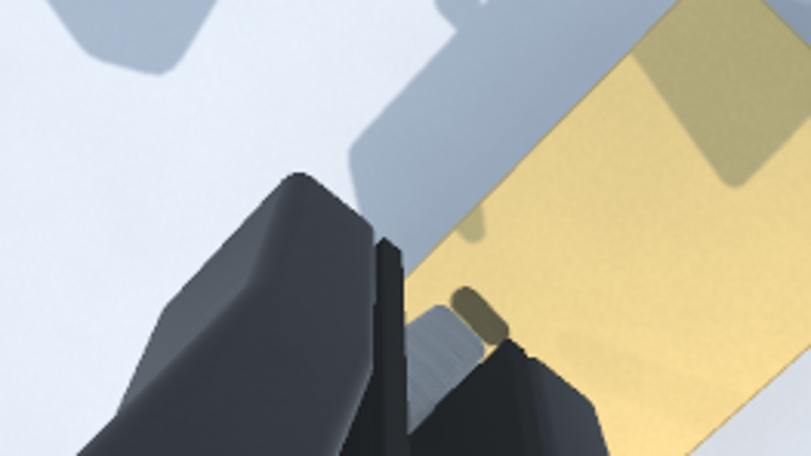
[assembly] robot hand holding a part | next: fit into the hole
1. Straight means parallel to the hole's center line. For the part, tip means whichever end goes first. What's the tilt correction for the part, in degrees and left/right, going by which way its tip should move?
2° right
